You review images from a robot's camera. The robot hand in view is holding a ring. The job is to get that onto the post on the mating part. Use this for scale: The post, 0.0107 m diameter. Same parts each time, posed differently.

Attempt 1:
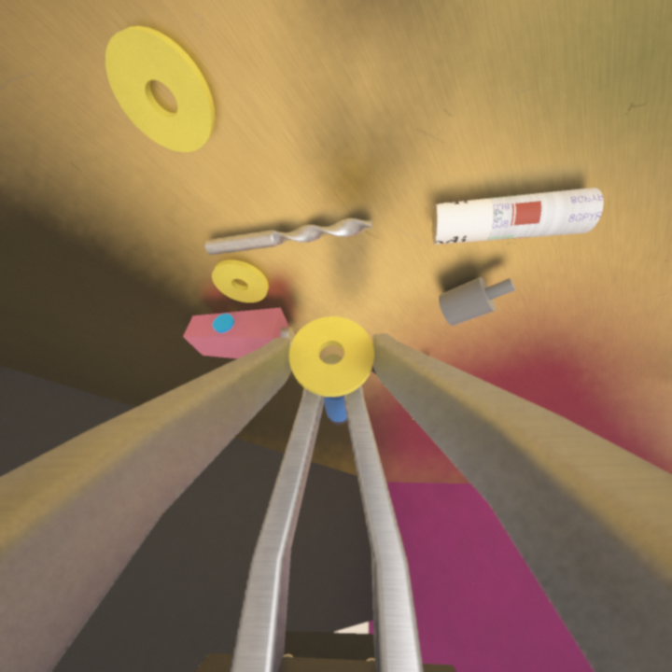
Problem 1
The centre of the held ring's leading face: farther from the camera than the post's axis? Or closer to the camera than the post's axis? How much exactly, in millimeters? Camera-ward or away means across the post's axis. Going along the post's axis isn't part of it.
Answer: 0.0 mm
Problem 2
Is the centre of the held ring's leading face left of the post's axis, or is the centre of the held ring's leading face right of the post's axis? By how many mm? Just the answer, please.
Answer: 0.0 mm
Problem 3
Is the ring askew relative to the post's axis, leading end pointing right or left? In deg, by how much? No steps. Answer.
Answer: 0°
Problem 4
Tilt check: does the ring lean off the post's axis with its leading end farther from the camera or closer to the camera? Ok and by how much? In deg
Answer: 0°

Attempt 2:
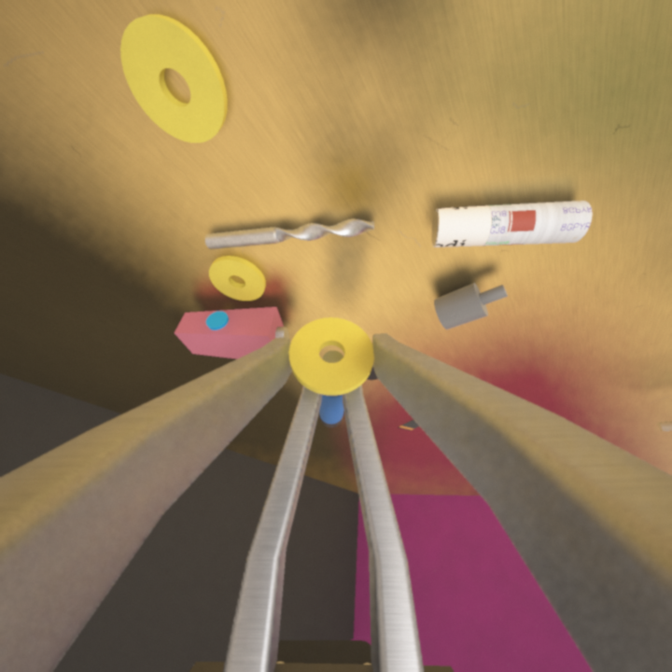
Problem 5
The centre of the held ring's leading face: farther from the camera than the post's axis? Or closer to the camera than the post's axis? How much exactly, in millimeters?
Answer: closer, 1.9 mm
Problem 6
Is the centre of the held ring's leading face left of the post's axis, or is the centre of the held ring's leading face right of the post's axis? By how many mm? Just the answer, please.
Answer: left, 0.9 mm
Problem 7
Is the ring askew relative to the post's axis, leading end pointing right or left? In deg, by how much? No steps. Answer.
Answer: left, 1°
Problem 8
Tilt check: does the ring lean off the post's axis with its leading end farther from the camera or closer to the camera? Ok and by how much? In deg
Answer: closer, 2°
